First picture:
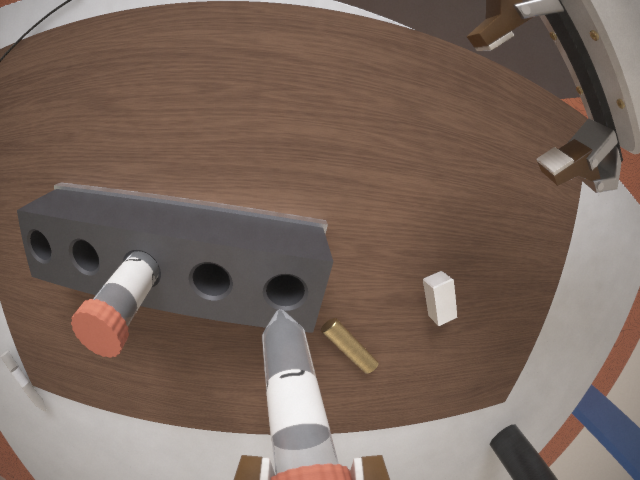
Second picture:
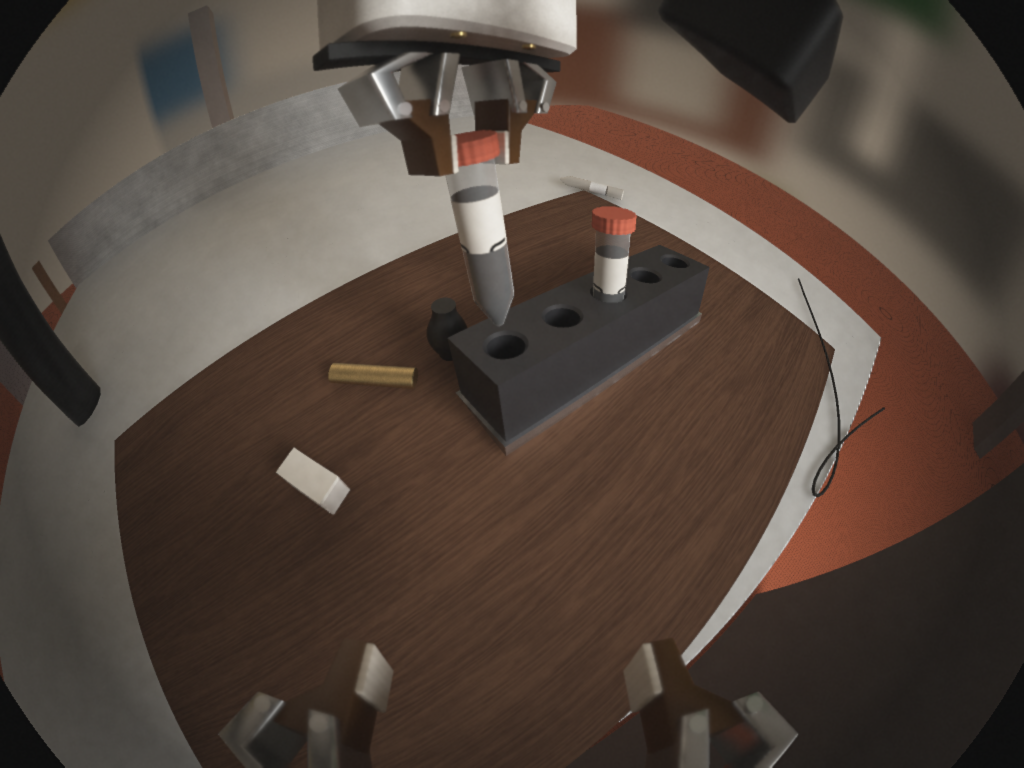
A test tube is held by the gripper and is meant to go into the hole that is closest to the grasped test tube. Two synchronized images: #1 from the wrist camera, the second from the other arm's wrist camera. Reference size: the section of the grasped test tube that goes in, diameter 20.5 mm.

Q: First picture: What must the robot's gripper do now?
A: Tilt the test tube's tail end 5° left, pivoting on its leading end. Shift the test tube 2.8 mm right and 6.6 mm closer to the camera. Then push it straight in.
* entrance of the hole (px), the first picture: (285, 293)
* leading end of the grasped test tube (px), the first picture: (280, 313)
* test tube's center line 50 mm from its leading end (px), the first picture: (292, 388)
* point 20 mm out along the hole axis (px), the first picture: (285, 317)
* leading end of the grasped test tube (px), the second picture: (499, 323)
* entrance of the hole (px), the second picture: (505, 344)
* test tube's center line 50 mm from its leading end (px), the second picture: (483, 239)
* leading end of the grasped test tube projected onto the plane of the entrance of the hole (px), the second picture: (500, 337)
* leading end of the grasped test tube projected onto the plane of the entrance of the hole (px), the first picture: (280, 302)
